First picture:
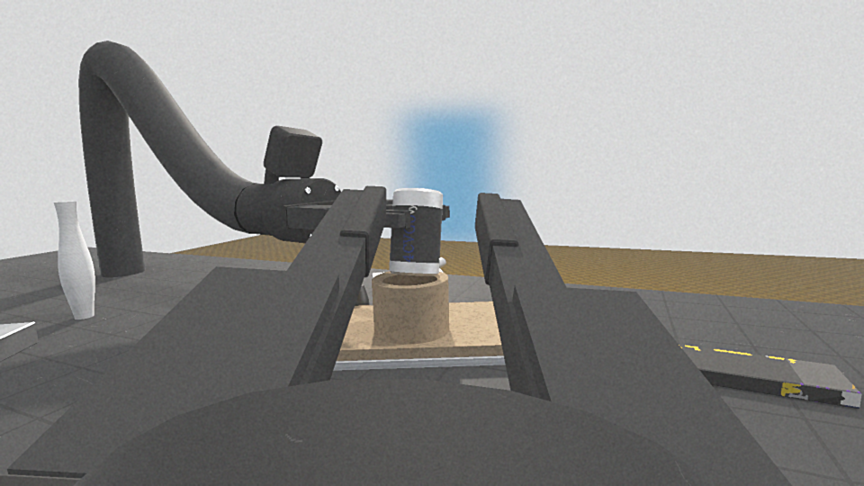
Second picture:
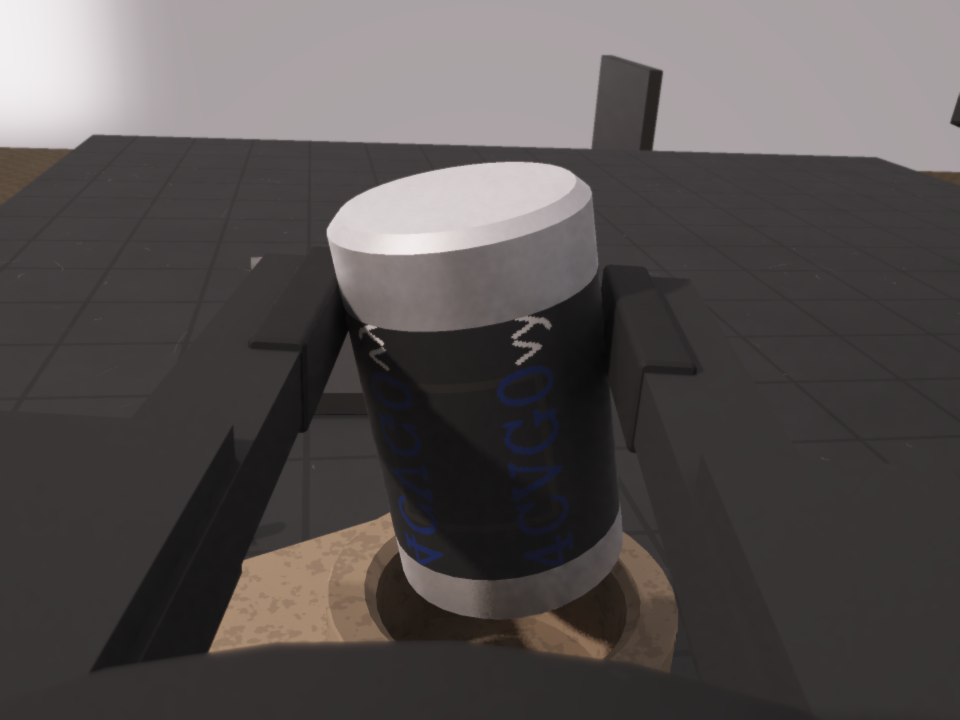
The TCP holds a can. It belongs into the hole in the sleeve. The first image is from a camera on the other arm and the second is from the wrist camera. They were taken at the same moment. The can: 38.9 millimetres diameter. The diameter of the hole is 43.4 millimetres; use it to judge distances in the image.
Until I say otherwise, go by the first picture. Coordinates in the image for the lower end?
(413, 274)
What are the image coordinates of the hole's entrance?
(410, 277)
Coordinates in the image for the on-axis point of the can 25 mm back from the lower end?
(415, 242)
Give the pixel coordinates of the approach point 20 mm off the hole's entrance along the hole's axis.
(409, 252)
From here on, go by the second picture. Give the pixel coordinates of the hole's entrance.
(502, 584)
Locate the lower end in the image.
(512, 549)
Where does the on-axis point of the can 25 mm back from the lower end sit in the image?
(493, 428)
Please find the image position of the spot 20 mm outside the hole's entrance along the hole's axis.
(510, 485)
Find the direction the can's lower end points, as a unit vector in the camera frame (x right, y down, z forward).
[0.14, 0.89, 0.43]
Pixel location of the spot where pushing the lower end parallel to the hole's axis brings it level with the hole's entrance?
(511, 567)
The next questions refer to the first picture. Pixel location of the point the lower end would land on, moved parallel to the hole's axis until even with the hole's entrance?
(414, 278)
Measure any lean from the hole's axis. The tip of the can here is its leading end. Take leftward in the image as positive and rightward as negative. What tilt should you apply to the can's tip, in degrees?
-5°
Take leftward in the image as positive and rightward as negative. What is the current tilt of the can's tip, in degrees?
5°
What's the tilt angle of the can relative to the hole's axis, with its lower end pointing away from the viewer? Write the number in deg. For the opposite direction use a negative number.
-11
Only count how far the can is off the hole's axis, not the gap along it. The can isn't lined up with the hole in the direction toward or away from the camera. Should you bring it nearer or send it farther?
Farther
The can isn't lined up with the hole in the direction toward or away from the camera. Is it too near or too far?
Too near
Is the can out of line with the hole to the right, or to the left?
right
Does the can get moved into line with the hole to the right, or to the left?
left
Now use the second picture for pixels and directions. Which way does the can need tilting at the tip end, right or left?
Left
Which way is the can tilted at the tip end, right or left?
Right
